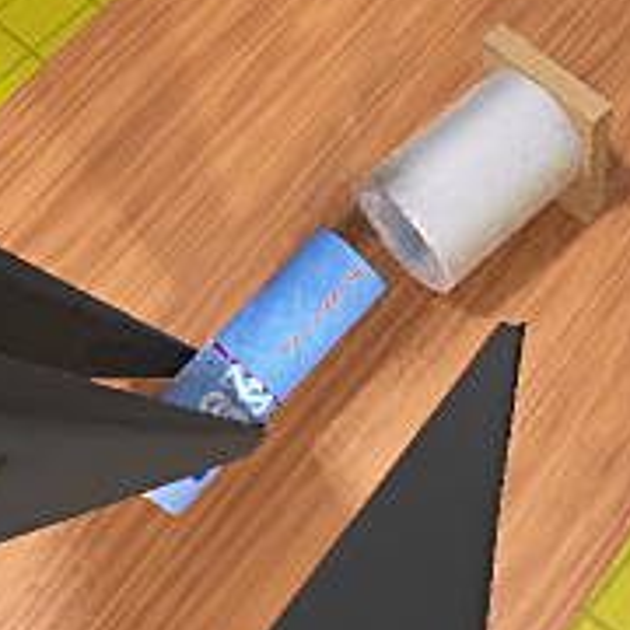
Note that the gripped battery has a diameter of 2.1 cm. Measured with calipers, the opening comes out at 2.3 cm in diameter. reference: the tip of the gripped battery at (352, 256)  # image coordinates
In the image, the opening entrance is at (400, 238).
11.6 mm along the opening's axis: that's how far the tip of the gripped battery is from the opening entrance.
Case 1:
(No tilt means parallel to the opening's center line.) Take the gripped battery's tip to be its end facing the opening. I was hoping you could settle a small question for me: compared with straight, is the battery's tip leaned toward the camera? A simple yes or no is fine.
Yes
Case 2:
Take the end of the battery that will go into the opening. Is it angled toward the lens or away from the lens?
Toward the lens
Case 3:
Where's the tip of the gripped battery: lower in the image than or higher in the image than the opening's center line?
Higher
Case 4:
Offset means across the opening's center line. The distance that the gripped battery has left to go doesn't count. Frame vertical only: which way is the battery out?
Toward the top
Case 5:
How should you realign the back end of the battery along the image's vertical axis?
Tilt it up
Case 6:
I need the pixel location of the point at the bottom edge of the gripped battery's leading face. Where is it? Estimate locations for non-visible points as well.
(385, 288)
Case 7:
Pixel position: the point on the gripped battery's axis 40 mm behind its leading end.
(231, 386)
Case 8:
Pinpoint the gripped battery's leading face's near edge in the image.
(357, 252)
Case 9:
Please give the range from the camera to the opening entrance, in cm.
25.8 cm
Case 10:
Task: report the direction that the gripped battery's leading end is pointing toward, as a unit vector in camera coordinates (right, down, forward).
[0.65, -0.71, 0.26]
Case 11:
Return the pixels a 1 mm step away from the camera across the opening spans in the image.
1.2
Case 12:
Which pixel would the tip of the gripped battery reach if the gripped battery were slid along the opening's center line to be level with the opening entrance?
(389, 225)
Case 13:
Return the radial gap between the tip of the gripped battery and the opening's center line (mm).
4 mm
